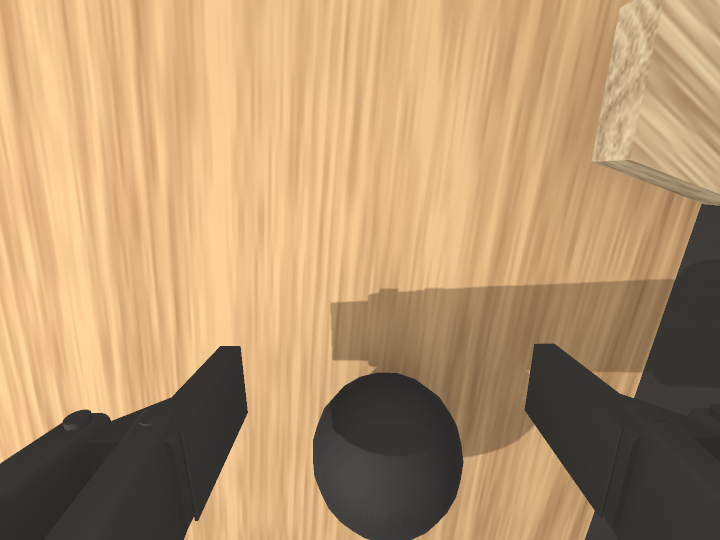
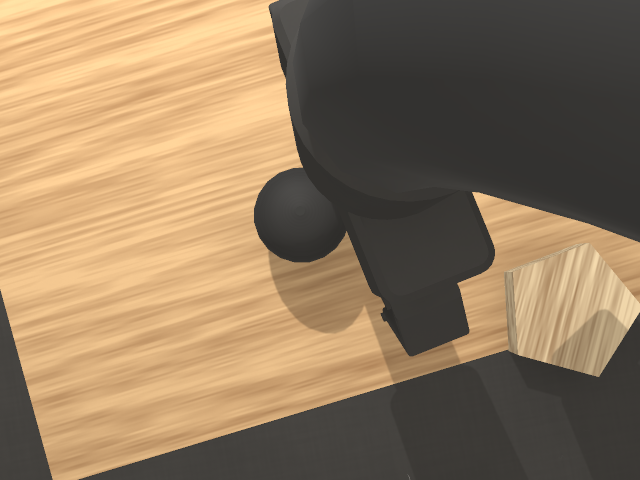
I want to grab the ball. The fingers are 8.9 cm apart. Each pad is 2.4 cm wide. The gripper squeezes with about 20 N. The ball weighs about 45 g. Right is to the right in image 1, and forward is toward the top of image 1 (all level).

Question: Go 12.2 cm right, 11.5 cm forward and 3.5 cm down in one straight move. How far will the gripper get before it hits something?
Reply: About 7.2 cm
